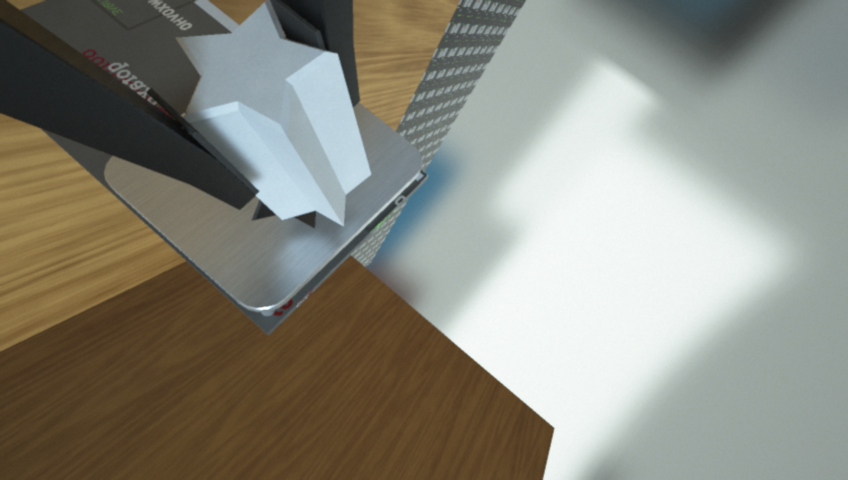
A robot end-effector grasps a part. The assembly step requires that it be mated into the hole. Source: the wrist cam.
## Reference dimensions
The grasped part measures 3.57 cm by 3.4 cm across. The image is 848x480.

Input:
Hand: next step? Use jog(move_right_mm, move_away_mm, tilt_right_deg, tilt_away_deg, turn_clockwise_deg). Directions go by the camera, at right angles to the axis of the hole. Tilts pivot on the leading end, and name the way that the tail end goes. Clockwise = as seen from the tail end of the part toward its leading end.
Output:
jog(-11.1, 7.2, 13, 7, -3)

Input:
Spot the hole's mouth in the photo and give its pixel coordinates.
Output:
(291, 189)

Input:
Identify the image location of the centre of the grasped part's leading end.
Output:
(321, 185)

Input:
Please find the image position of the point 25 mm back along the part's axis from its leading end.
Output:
(301, 152)

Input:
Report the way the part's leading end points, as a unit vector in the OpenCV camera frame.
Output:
[-0.01, 0.27, 0.96]

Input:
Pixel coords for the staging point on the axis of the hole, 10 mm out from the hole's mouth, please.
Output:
(288, 175)

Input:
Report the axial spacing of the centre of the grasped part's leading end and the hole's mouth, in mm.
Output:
12.8

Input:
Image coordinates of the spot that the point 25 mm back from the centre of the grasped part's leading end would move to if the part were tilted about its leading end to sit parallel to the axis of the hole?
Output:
(319, 142)

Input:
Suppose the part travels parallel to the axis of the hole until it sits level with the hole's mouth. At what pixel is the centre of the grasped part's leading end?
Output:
(322, 202)
